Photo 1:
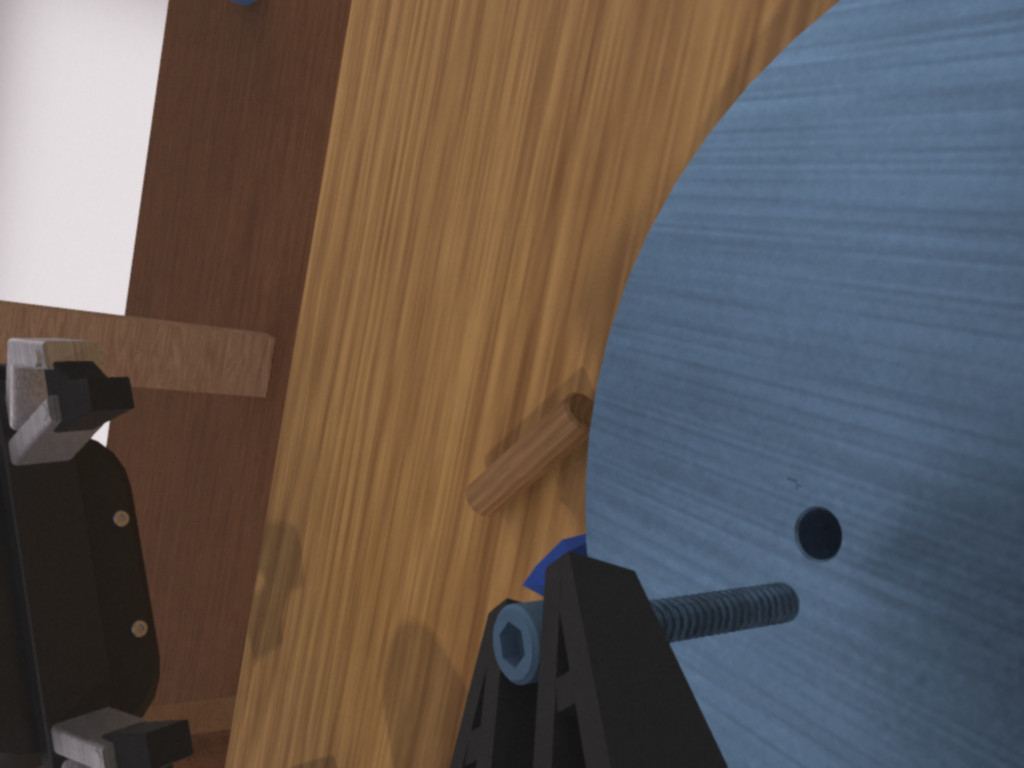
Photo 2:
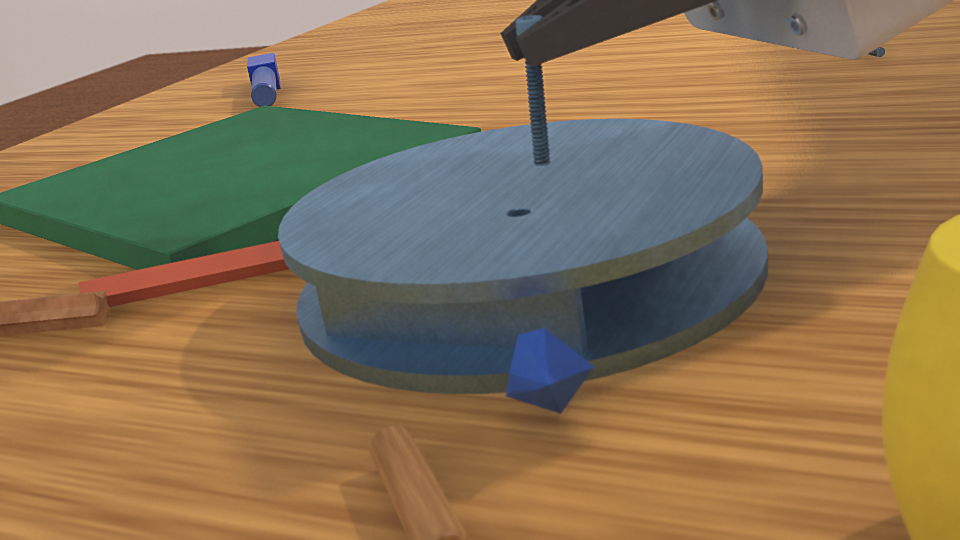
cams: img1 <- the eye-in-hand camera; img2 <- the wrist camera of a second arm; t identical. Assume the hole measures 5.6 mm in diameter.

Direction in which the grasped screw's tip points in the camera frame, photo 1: [0.82, 0.04, 0.57]
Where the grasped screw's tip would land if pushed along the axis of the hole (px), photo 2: (547, 204)
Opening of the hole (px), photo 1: (817, 534)
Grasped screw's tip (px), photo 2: (542, 163)
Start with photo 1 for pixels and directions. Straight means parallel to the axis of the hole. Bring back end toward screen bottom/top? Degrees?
Toward screen top, 3°
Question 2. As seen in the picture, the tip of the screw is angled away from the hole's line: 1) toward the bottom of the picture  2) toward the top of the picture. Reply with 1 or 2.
2
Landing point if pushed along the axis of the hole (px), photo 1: (845, 597)
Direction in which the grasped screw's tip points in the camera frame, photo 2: [0.11, 0.92, 0.38]
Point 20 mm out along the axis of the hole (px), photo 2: (506, 128)
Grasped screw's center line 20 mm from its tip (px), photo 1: (636, 625)
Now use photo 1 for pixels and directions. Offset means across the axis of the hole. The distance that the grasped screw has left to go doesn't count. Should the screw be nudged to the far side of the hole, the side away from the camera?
Yes
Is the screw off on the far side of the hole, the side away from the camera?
No
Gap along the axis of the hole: 10.0 mm
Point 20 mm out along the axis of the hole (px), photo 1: (690, 536)
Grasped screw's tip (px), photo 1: (784, 601)
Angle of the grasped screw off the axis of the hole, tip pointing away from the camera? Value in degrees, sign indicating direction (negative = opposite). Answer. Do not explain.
-1
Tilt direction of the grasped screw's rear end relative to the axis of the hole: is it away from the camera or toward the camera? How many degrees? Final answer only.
1 degree away
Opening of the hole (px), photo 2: (519, 212)
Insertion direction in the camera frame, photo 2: [0.15, 0.92, 0.37]
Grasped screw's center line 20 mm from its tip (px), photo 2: (534, 77)
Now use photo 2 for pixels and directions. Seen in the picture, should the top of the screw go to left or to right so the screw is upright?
left
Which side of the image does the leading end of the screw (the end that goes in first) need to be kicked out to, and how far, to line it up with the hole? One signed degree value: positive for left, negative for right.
-3°
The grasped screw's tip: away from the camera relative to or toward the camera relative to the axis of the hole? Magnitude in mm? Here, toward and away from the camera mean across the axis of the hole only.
2.2 mm away
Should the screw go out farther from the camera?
No
